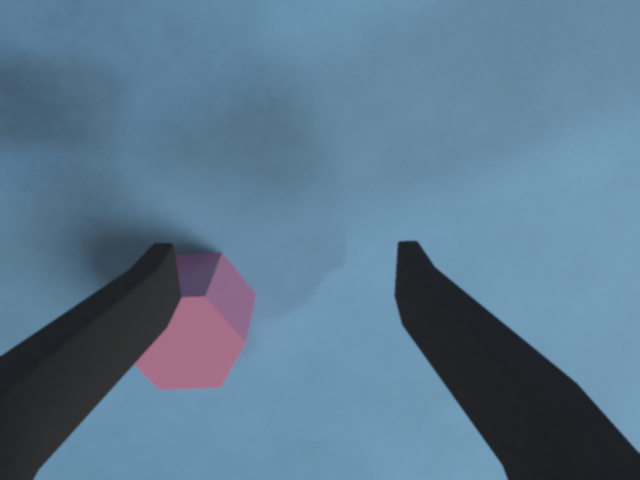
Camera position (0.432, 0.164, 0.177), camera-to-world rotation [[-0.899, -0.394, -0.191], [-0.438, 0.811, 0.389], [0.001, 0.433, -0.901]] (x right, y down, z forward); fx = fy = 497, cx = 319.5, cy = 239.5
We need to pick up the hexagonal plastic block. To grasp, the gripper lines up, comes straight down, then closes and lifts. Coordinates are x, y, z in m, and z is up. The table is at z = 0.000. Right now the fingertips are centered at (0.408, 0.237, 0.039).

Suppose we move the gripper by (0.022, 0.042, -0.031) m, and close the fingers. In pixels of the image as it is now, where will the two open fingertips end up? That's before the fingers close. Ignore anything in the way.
(110, 296) and (284, 295)

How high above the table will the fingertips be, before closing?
0.008 m

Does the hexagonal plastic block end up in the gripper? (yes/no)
yes

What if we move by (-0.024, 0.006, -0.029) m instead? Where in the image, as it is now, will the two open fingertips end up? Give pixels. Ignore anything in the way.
(252, 271) and (432, 269)

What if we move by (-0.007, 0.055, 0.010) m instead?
(135, 420) and (336, 418)
